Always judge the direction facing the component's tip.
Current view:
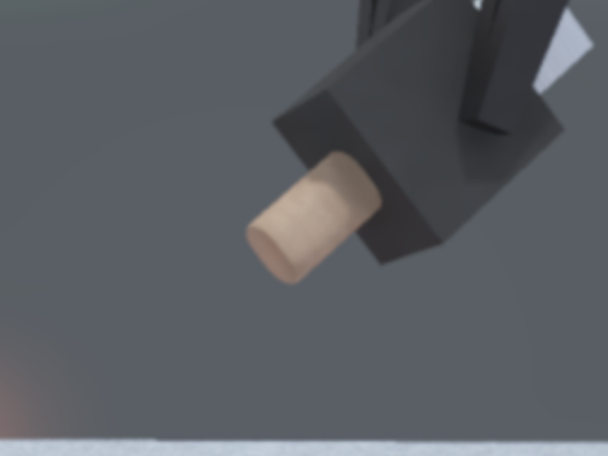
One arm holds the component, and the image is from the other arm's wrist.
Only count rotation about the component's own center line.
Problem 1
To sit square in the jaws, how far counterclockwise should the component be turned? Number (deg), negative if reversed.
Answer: -14
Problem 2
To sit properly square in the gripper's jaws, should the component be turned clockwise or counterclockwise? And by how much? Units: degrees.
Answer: 14° clockwise
